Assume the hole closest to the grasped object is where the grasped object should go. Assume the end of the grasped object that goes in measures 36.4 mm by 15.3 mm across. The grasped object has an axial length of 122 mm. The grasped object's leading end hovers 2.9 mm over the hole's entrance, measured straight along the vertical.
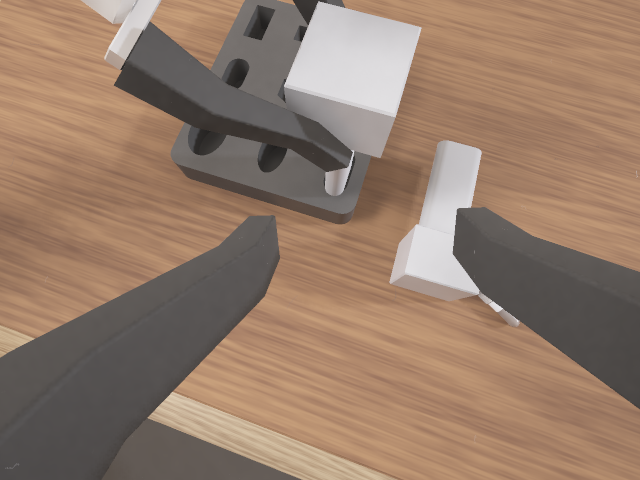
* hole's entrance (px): (339, 170)
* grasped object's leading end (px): (338, 175)
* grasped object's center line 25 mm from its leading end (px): (340, 160)
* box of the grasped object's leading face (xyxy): [324, 155, 351, 195]
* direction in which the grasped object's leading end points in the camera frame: [-0.01, 0.26, 0.96]
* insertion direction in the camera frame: [-0.01, 0.26, 0.96]
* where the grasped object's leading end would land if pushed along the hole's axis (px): (338, 177)
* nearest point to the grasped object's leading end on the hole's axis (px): (339, 168)
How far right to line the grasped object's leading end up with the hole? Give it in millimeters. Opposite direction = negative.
0
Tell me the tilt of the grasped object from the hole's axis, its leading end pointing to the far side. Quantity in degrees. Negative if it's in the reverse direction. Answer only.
0
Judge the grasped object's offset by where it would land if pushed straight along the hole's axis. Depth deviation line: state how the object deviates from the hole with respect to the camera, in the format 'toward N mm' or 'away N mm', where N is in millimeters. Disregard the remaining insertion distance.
toward 6 mm
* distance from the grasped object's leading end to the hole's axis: 6 mm
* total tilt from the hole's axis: 0 degrees
